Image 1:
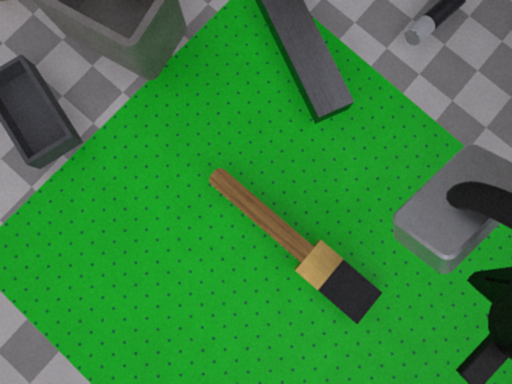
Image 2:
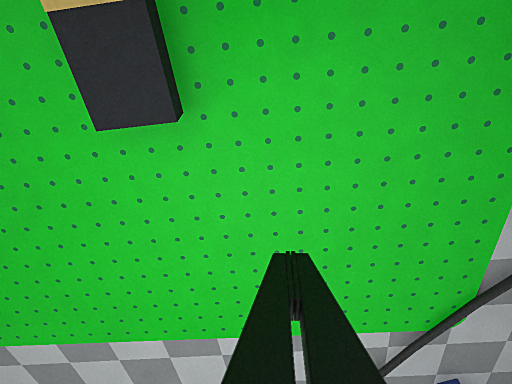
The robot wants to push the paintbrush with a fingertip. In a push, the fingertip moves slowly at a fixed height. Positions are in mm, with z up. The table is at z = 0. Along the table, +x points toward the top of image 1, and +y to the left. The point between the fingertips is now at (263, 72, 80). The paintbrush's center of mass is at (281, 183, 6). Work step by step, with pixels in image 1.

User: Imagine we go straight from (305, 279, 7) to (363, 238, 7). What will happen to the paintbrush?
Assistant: Center of mass: (301, 249)
Path: (196, 223) to (241, 161)
Looking along the push, its line passes 92 mm left of the center of mass.
Pushing on the left turns it clockwise.
Answer: It slides, and turns clockwise by about 20° (seen from above).
